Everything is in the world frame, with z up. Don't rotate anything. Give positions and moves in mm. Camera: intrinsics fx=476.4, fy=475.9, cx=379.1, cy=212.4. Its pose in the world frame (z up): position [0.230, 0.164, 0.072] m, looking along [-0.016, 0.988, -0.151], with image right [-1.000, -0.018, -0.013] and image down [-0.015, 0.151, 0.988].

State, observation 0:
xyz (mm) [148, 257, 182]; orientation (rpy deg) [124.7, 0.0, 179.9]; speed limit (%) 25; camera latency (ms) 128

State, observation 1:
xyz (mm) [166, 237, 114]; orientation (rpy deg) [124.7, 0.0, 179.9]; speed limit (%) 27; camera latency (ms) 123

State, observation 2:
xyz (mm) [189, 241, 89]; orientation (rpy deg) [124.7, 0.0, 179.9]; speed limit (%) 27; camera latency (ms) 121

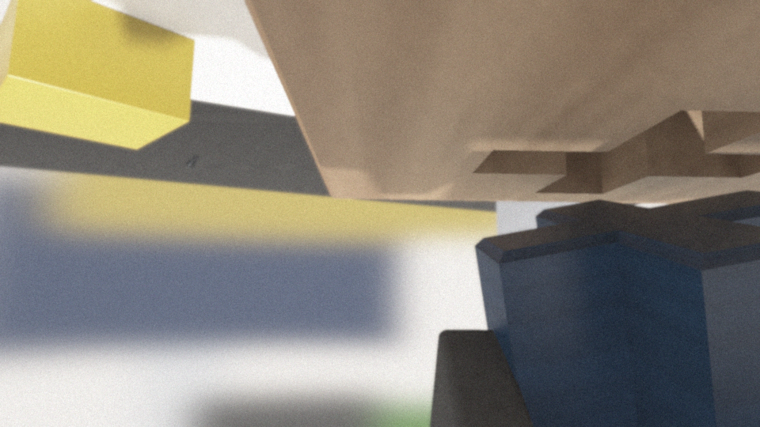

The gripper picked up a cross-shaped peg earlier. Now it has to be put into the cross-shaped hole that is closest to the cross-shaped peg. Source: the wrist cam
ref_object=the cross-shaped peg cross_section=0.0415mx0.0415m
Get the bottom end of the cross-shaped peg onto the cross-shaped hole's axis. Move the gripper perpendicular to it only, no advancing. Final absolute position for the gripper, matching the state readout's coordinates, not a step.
[188, 243, 89]
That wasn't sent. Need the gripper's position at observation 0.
[148, 257, 182]
